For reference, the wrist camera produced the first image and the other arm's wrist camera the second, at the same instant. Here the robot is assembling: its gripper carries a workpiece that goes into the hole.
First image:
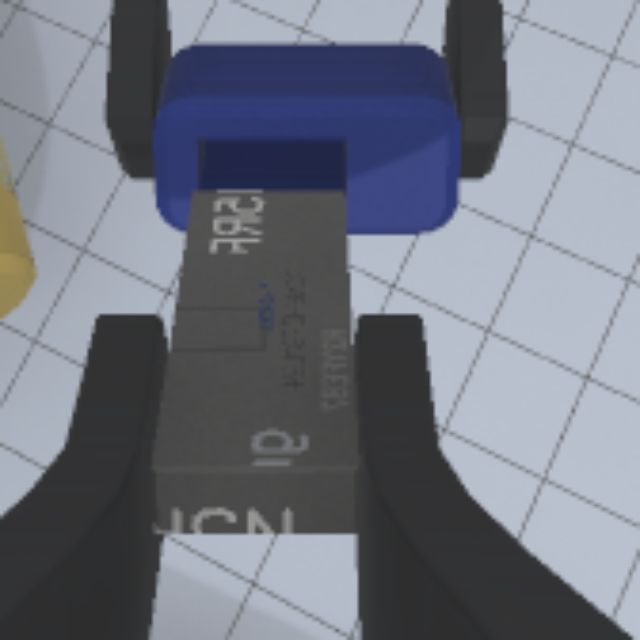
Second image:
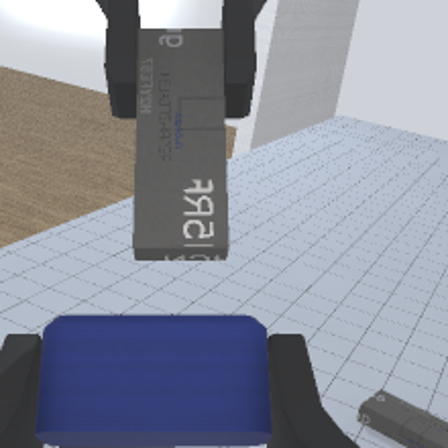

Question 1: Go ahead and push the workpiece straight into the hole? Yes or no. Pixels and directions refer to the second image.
Yes. It's lined up and straight, so push it straight in.
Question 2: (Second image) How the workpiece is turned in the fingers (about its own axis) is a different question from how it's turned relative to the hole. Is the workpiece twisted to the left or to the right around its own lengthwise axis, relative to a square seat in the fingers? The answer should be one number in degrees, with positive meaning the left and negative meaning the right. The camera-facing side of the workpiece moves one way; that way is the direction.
0.0
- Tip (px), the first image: (269, 217)
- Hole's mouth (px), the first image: (272, 167)
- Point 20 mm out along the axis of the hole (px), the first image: (267, 263)
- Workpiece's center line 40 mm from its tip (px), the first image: (257, 476)
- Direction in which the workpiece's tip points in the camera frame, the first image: [-0.01, -0.35, 0.94]
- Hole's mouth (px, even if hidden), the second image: (180, 325)
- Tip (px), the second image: (180, 254)
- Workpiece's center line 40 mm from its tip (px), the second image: (180, 50)
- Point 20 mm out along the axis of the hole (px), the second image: (180, 206)
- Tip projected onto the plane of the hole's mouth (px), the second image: (180, 324)
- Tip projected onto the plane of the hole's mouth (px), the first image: (271, 165)
